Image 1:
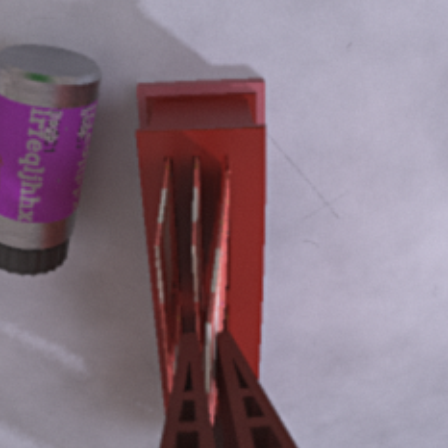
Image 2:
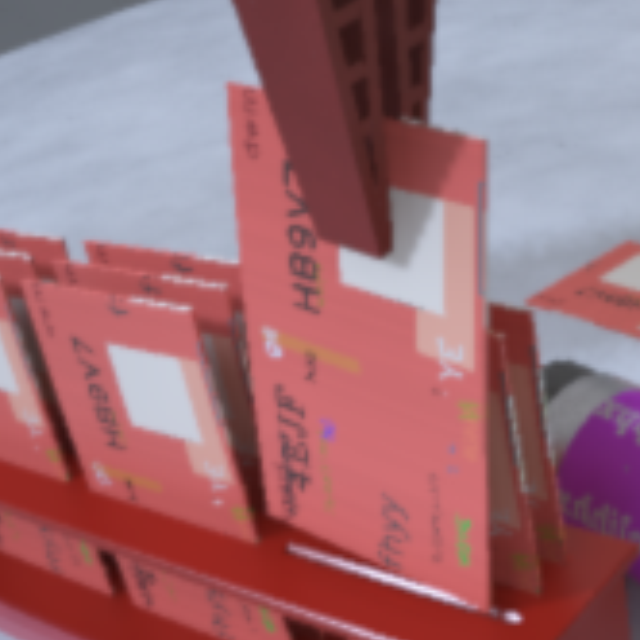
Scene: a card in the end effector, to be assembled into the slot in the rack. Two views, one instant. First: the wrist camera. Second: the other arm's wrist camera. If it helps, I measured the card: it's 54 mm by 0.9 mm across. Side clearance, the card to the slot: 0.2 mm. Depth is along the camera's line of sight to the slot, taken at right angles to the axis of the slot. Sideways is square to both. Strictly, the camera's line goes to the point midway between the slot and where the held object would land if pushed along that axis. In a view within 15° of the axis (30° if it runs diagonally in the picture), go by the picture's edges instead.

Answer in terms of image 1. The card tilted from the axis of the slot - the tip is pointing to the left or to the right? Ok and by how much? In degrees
Right, 4°
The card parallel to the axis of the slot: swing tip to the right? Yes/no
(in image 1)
No
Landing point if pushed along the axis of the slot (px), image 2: [377, 576]
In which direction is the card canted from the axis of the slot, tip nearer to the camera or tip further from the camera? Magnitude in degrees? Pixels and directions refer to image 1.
Further, 6°
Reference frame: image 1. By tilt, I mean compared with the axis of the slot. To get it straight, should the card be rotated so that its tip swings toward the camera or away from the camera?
Toward the camera
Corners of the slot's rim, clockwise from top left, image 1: [222, 159], [226, 159], [228, 287], [224, 287]
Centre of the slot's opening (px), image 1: [225, 227]
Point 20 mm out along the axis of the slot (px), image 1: [227, 260]
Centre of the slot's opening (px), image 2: [393, 582]
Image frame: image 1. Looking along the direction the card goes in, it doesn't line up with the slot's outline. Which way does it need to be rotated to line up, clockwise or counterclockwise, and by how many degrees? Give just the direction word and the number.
counterclockwise 2
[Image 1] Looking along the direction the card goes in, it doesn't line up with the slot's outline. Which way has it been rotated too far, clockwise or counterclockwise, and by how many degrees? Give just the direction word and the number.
clockwise 2
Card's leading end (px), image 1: [225, 243]
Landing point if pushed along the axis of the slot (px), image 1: [225, 237]
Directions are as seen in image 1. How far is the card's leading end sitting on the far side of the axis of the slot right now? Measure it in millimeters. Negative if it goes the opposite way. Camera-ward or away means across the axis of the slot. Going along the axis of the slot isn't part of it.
4
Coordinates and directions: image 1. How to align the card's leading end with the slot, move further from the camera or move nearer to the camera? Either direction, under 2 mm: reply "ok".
Nearer
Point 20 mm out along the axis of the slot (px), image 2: [372, 494]
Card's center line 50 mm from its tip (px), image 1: [216, 328]
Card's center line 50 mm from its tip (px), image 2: [355, 316]
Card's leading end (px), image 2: [373, 560]
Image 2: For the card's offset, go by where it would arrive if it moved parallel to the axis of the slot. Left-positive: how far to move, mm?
-3 mm
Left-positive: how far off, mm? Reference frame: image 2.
3 mm
